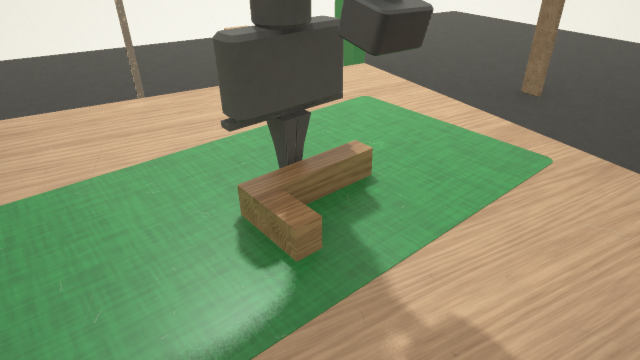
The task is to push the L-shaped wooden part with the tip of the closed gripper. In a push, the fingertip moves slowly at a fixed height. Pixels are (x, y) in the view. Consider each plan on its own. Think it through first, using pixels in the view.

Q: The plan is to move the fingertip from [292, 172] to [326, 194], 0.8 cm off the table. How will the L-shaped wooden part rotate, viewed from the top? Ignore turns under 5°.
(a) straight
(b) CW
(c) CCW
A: Center of mass: [304, 190]
Looking along the push, its line passes 1.5 cm left of the center of mass.
Pushing on the left turns it clockwise.
Answer: b

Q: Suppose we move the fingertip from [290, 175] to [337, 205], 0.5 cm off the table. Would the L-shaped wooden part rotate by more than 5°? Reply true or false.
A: Center of mass: [304, 190]
Looking along the push, its line passes 1.5 cm left of the center of mass.
Pushing on the left turns it clockwise.
Answer: true

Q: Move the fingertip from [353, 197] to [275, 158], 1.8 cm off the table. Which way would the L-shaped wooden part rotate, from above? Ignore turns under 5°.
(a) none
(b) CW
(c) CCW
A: Center of mass: [304, 190]
Looking along the push, its line passes 1.4 cm right of the center of mass.
Pushing on the right turns it counterclockwise.
Answer: c

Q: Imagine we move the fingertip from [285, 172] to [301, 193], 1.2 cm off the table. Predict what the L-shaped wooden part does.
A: Center of mass: [304, 190]
Looking along the push, its line passes 0.3 cm right of the center of mass.
That leaves almost no lever to turn it.
Answer: It slides along with almost no turn.

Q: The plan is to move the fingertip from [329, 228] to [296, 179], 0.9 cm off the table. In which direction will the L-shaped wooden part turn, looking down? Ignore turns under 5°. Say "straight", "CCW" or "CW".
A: Center of mass: [304, 190]
Looking along the push, its line passes 0.2 cm right of the center of mass.
That leaves almost no lever to turn it.
Answer: straight
